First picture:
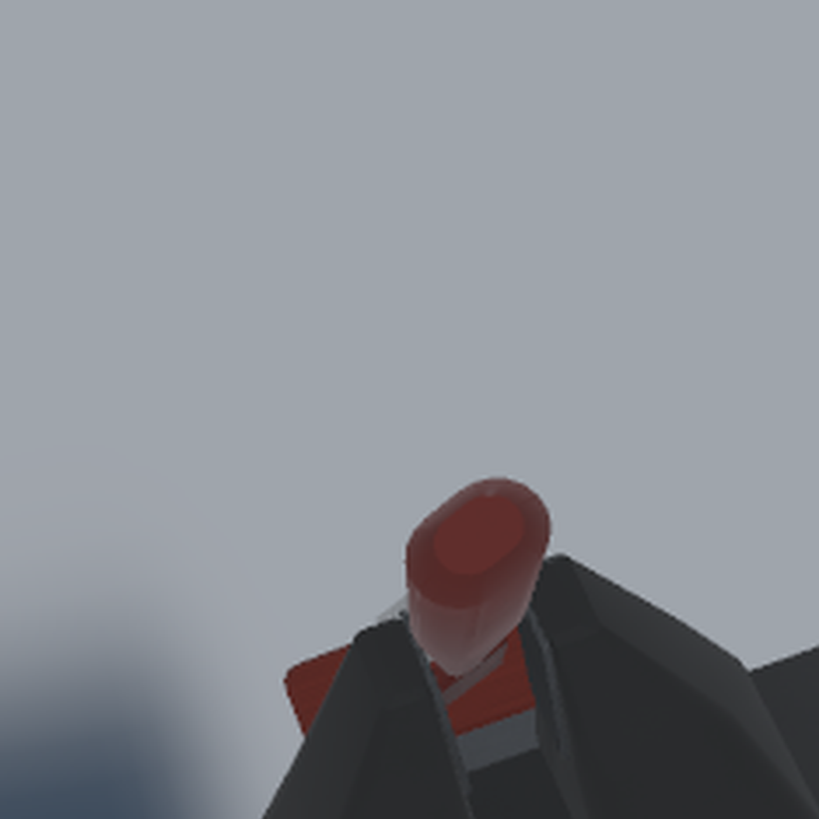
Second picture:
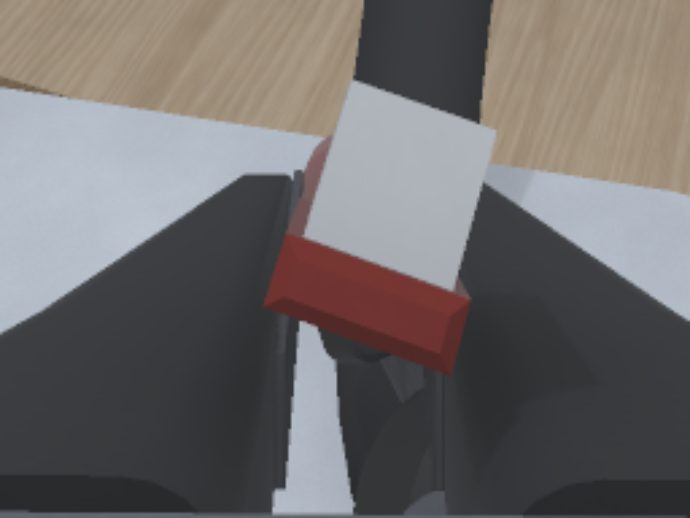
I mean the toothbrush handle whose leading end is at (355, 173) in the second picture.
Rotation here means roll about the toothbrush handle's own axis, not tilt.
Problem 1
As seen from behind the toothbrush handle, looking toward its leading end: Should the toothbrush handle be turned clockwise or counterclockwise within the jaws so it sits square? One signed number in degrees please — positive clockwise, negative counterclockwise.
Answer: -18

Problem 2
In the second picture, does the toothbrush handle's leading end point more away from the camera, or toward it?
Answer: away

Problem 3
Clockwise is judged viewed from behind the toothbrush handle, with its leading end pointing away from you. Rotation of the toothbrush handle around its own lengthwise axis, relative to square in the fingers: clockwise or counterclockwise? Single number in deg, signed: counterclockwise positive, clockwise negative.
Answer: -18
